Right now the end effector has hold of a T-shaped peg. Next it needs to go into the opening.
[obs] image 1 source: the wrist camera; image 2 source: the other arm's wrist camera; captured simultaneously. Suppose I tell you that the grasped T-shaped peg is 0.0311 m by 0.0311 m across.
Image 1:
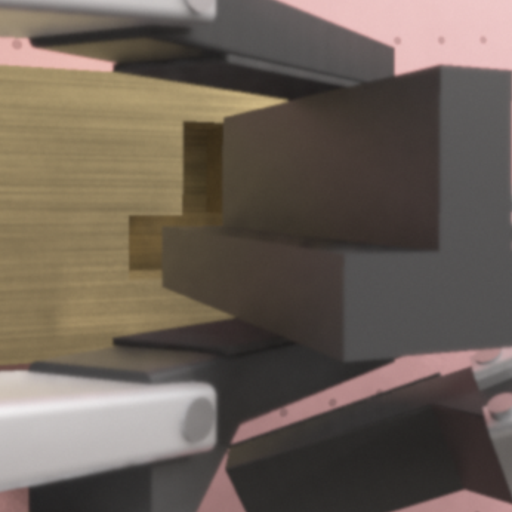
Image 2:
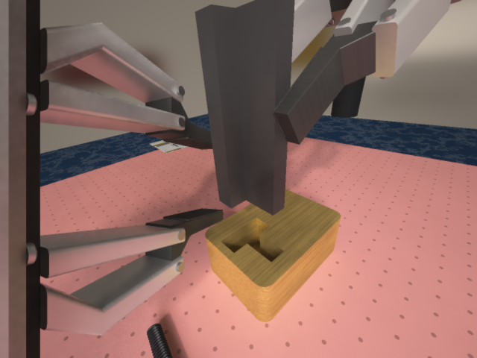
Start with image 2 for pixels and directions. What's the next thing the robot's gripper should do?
It's lined up and straight, so guide it straight in.
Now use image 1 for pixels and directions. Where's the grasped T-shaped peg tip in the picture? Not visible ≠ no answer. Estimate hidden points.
(247, 201)
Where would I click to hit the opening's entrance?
(209, 199)
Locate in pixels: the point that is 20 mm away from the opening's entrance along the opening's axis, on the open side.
(235, 200)
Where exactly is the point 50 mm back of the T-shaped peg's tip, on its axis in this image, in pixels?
(348, 204)
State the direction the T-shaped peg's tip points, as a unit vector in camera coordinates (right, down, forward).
[-0.49, -0.01, 0.87]
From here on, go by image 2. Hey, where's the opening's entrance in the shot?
(257, 241)
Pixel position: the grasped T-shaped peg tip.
(257, 200)
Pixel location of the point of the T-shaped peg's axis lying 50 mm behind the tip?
(255, 109)
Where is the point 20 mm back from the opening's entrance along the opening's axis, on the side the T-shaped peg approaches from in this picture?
(256, 216)
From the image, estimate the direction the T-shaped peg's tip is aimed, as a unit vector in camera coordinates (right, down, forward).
[0.06, 0.88, 0.47]
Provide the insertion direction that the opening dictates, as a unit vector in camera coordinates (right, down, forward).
[0.06, 0.88, 0.47]
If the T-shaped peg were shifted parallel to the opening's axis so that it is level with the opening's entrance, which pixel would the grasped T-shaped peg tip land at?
(258, 240)
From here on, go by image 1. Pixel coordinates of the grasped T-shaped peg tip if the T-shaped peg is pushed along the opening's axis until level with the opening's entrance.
(205, 199)
